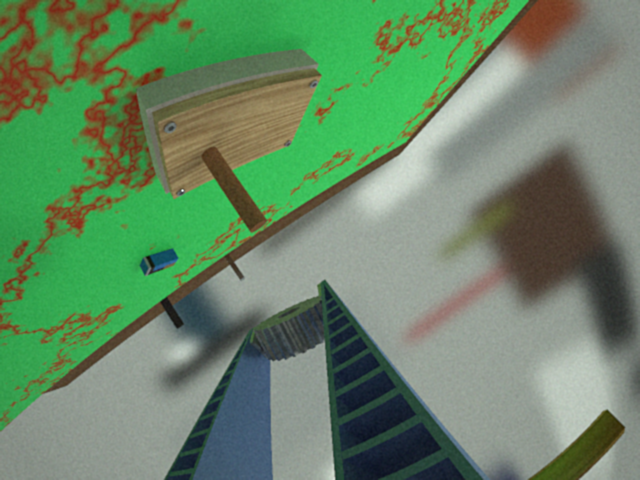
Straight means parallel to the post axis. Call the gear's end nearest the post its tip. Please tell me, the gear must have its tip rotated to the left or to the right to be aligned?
To the left.
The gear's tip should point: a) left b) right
a
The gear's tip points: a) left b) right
b
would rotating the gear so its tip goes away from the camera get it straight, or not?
yes
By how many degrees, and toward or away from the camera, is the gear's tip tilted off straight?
3 degrees, toward the camera.
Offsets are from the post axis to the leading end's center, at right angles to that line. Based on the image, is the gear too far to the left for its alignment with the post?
Yes
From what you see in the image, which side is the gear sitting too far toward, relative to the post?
The left
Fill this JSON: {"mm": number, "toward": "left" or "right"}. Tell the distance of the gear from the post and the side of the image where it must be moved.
{"mm": 14, "toward": "right"}
